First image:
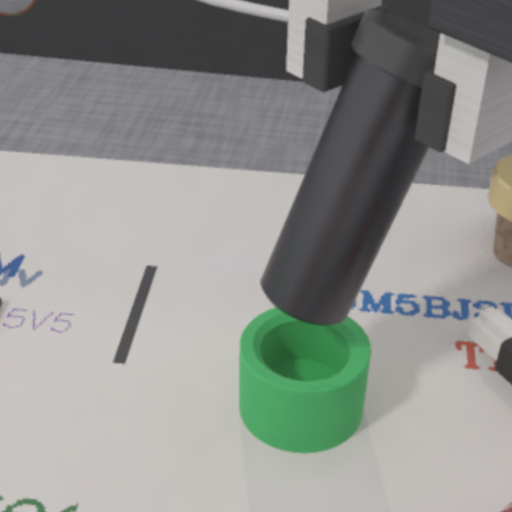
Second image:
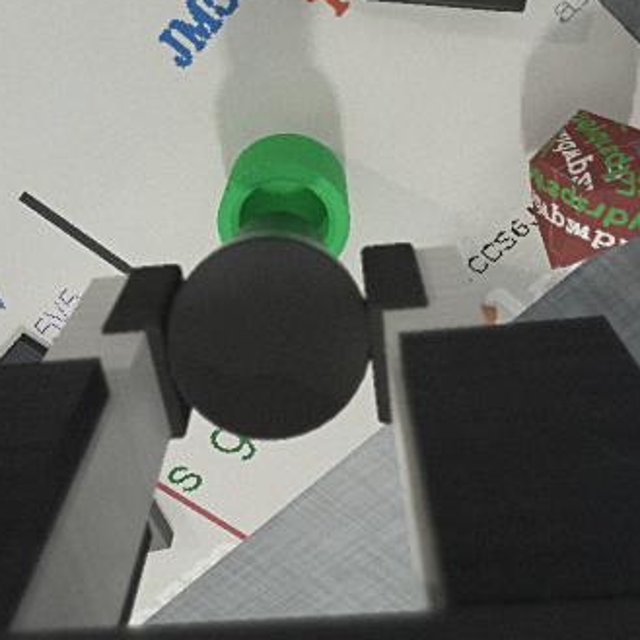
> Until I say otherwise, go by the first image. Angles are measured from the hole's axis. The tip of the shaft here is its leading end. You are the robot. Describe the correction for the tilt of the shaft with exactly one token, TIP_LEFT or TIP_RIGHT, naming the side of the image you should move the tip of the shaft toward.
TIP_RIGHT
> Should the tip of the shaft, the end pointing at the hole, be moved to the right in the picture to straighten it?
Yes
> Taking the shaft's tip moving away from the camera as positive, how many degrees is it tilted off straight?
-12.0°
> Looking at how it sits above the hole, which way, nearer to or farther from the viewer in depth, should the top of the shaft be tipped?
Toward the viewer
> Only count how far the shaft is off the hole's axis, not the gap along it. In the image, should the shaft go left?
No
